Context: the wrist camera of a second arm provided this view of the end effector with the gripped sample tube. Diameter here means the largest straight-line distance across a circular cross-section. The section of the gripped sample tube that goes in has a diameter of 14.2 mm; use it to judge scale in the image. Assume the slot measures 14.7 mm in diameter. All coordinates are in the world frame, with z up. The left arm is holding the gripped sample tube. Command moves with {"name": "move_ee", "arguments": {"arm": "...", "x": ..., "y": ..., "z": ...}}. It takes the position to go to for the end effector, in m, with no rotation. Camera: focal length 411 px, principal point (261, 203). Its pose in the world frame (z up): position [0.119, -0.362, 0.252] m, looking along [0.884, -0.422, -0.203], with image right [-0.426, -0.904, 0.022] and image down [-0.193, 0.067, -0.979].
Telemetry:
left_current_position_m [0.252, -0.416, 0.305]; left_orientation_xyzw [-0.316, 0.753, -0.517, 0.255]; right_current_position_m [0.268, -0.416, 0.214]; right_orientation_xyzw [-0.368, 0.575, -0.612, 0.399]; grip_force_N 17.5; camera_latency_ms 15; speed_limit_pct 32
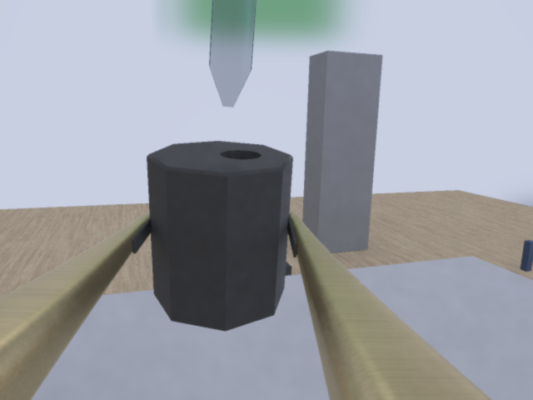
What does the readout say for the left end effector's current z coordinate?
0.305
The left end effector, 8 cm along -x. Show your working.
Now at [0.252, -0.416, 0.305]
Move by [-0.080, 0.000, 0.000]
x: 0.252 - 0.080 = 0.172
y: -0.416 + 0.000 = -0.416
z: 0.305 + 0.000 = 0.305
Answer: {"name": "move_ee", "arguments": {"arm": "left", "x": 0.172, "y": -0.416, "z": 0.305}}
